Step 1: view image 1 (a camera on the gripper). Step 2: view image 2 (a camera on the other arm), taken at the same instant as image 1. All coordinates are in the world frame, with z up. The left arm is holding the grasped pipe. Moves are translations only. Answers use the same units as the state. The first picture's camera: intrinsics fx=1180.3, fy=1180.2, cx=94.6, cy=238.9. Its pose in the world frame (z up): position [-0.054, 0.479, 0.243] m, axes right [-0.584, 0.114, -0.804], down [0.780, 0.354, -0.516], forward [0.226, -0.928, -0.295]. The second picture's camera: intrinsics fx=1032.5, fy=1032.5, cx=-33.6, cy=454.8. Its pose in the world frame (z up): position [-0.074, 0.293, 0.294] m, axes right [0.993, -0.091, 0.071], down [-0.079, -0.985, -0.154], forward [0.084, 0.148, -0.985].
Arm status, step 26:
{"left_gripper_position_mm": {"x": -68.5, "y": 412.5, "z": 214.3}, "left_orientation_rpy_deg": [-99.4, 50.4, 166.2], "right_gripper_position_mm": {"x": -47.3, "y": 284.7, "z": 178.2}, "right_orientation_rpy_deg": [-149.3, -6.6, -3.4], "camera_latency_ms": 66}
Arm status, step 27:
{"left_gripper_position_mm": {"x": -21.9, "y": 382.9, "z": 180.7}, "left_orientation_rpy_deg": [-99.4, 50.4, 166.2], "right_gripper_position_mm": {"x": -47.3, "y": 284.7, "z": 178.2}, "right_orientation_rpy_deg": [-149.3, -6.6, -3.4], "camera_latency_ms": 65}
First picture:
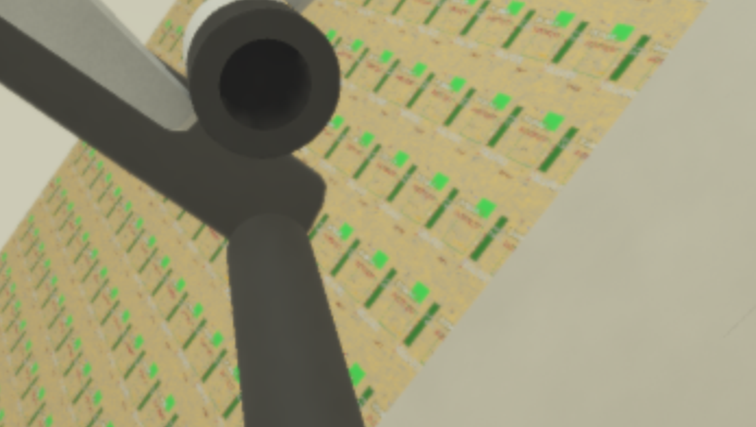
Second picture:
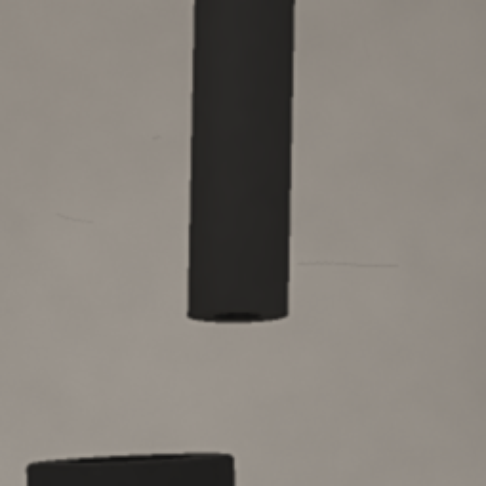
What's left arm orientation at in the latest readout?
[-99.4, 50.4, 166.2]
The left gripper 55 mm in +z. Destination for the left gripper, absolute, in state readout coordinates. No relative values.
{"x": -21.9, "y": 382.9, "z": 235.7}
